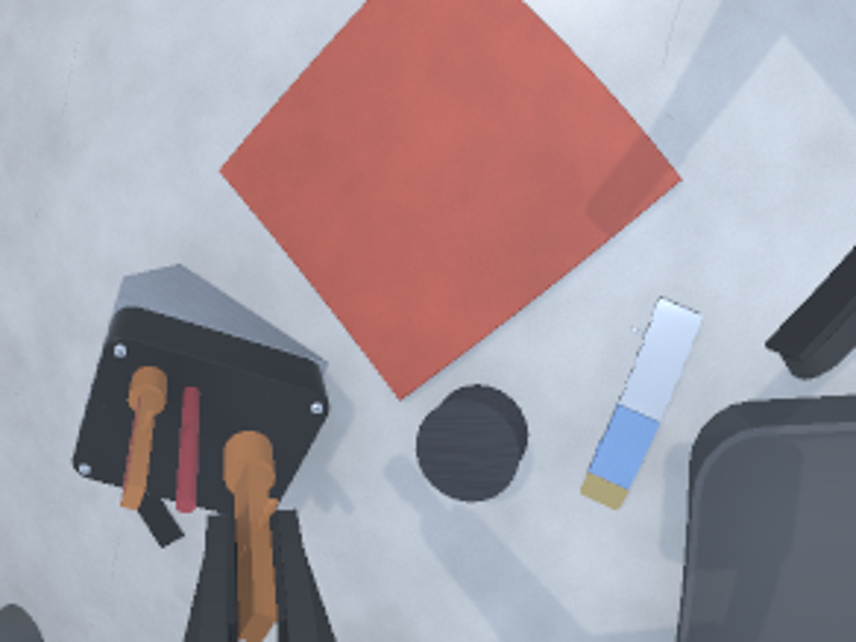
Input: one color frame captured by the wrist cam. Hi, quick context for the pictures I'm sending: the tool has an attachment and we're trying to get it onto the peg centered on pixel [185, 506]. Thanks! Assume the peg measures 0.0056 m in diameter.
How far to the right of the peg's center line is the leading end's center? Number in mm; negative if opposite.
+16.4
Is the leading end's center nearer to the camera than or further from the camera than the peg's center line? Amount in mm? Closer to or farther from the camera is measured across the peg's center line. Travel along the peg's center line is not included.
nearer, 20.8 mm
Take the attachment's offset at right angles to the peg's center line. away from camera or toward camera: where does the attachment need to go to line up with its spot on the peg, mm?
away from camera, 20.8 mm
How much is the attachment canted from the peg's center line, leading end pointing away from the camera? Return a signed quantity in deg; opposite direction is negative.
+3
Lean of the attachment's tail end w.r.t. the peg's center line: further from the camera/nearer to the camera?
nearer
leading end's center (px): (248, 449)
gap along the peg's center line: 0.9 mm
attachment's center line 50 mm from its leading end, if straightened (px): (256, 608)
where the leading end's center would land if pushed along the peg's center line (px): (248, 447)
